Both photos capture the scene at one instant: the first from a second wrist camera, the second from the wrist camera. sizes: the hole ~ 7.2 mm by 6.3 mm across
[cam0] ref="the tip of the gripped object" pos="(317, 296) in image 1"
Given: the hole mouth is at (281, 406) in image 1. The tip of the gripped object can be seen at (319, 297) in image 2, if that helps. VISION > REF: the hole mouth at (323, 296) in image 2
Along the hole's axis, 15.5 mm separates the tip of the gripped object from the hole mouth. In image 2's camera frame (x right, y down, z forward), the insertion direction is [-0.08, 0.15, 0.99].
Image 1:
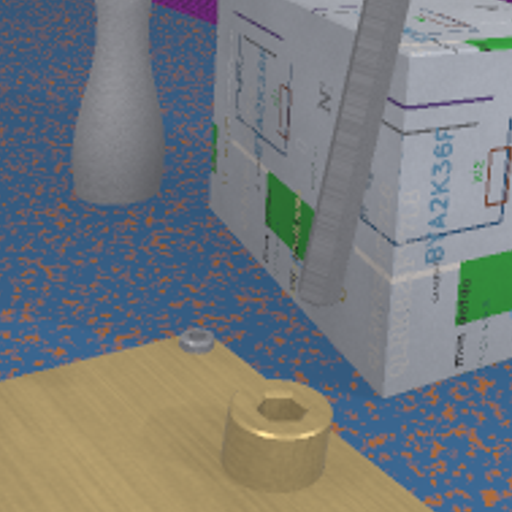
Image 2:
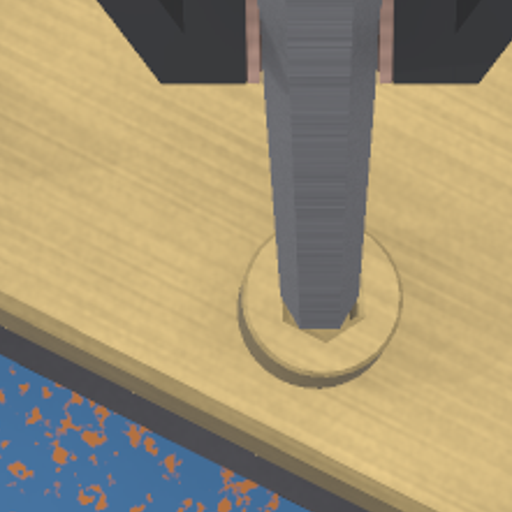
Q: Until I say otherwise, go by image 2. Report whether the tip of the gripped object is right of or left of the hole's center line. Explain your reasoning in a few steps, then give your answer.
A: Tip at (319, 297), hole at (323, 296)
Gap along the axis ≈ 15.5 mm
Pushed straight in, it lands at (305, 326)
Its miss has a component of 17.8 px left
Scale that way ≈ 11.04 px/mm
Offset = 17.8 / 11.04 = 1.6 mm
Answer: left
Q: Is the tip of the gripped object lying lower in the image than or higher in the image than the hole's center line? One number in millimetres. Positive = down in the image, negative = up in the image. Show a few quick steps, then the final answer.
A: Tip at (319, 297), hole at (323, 296)
Gap along the axis ≈ 15.5 mm
Pushed straight in, it lands at (305, 326)
Its miss has a component of 31.0 px down in the image
Scale that way ≈ 10.93 px/mm
Offset = 31.0 / 10.93 = 2.8 mm
Answer: 2.8
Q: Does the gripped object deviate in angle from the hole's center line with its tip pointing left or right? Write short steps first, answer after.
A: Tip at (319, 297)
50 mm back along its center line: (319, 121)
If it were straight, that would be at (388, 155)
The difference has a component of 68.7 px left
At about 16.21 px/mm, that's 68.7 / 16.21 = 4.2 mm
Its rear end leans asin(4.2 / 50) = 5° that way, so its tip points right
Answer: right
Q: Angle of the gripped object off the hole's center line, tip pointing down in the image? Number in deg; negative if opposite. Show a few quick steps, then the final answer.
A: Tip at (319, 297)
50 mm back along its center line: (319, 121)
If it were straight, that would be at (388, 155)
The difference has a component of 33.7 px up in the image
At about 15.88 px/mm, that's 33.7 / 15.88 = 2.1 mm
Its rear end leans asin(2.1 / 50) = 2° that way, so its tip points down in the image
Answer: 2
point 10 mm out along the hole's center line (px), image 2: (333, 275)
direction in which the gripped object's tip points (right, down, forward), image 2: [0.00, 0.19, 0.98]
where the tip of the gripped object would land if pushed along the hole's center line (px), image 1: (300, 400)
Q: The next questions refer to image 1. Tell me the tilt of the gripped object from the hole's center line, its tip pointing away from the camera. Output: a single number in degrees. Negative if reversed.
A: 4
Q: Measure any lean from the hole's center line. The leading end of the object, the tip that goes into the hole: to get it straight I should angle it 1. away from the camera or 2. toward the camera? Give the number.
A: 2
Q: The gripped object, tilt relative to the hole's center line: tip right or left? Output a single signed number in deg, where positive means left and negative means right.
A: 4
